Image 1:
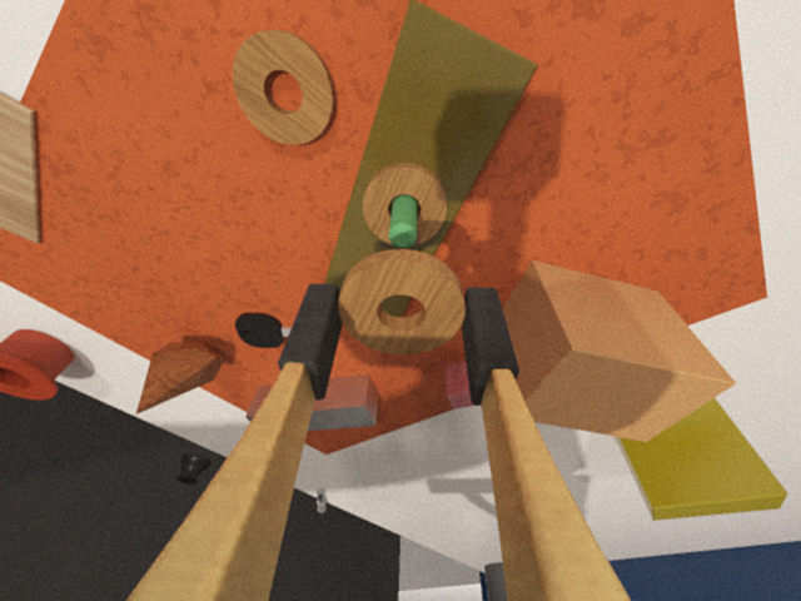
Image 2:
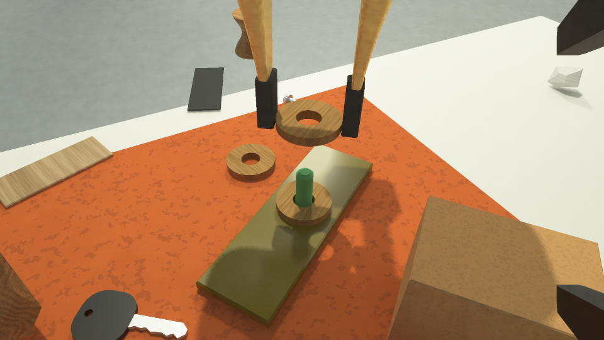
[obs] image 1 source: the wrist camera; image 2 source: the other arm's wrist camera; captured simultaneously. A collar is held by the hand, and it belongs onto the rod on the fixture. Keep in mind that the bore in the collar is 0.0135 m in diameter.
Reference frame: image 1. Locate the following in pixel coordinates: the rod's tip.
(402, 239)

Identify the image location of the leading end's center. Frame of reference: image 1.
(402, 300)

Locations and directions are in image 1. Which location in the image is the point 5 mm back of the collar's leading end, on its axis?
(401, 312)

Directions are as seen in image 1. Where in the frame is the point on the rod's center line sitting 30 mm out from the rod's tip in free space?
(398, 292)

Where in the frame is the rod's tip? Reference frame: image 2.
(304, 171)

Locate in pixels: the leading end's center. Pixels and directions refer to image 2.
(308, 126)

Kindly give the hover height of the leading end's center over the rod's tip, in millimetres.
33

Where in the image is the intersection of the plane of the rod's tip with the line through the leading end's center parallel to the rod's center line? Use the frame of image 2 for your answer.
(306, 172)

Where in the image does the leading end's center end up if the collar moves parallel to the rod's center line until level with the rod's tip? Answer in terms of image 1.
(405, 241)

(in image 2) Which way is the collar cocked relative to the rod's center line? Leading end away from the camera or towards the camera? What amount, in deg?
0 degrees

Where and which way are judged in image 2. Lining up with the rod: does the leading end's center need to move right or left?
Left

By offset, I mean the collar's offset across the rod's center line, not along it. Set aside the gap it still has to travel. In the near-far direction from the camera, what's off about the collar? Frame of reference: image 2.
It's too near the camera.

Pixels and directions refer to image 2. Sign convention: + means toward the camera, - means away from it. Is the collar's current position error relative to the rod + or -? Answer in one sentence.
The error is +.
